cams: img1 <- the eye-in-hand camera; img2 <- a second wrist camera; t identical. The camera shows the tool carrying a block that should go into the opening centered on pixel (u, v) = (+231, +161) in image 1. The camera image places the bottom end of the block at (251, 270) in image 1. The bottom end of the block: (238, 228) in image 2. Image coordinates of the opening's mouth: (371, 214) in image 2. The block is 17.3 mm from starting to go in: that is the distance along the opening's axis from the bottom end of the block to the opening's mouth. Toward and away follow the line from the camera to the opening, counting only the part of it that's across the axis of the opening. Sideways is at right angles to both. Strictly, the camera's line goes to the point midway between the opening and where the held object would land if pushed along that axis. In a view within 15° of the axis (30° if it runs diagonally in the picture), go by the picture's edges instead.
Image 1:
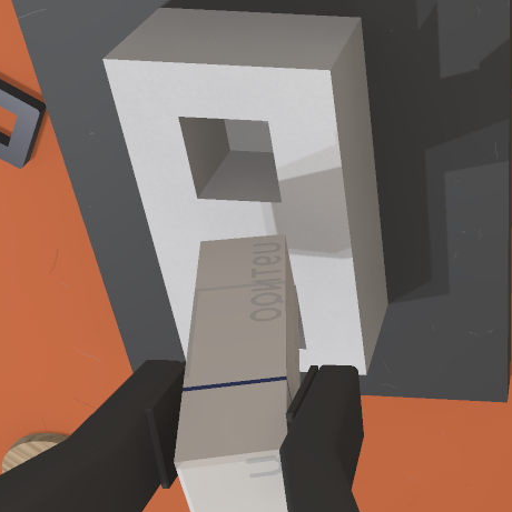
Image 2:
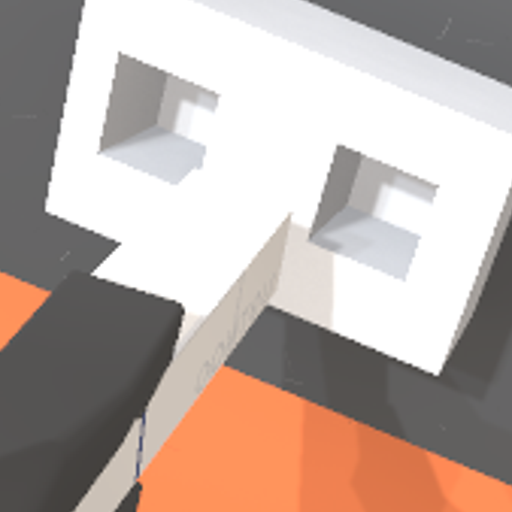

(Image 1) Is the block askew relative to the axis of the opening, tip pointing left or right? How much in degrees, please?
Left, 12°
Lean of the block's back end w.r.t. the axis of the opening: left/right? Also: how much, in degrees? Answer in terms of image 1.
Right, 12°
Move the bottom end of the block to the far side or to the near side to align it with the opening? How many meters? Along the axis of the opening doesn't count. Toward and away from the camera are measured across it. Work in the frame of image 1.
Near side, 0.0123 m
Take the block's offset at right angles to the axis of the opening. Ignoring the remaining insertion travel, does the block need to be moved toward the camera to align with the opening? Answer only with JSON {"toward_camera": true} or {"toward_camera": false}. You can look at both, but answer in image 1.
{"toward_camera": true}
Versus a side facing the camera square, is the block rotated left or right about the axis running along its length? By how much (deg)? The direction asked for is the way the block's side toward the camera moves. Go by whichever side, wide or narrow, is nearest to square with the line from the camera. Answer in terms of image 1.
Left, 12°
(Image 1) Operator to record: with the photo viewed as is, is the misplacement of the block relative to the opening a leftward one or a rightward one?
Rightward
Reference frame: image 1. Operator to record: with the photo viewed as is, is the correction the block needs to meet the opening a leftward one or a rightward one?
Leftward
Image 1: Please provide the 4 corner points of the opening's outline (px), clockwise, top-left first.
(178, 116), (268, 121), (281, 202), (197, 198)
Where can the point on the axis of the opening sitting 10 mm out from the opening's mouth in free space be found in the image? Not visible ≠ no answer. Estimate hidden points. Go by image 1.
(218, 180)
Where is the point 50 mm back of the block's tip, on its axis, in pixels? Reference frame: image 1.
(245, 403)
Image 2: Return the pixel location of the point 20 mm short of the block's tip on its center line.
(189, 287)
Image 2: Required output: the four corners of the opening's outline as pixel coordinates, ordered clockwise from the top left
(337, 142), (439, 185), (405, 282), (307, 241)
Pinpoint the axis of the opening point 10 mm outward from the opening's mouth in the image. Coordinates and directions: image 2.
(357, 228)
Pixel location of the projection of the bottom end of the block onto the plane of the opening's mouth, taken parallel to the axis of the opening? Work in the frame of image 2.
(271, 204)
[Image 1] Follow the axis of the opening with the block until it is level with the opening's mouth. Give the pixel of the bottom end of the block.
(270, 234)
